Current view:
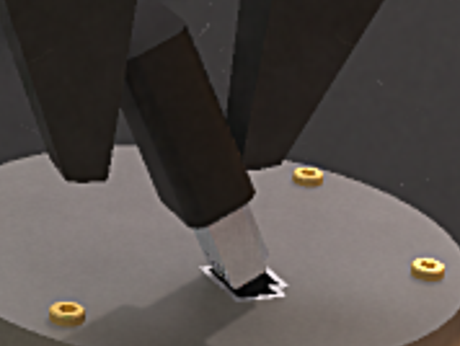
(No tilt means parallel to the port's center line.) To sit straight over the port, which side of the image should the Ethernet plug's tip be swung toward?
Left
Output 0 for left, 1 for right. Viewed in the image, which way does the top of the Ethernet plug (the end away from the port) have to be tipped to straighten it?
1
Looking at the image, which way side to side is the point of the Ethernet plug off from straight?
Right
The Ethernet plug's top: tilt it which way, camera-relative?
Away from the camera.
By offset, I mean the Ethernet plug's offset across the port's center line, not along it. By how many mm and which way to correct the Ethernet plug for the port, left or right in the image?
1 mm right
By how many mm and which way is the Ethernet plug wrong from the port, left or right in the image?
1 mm left
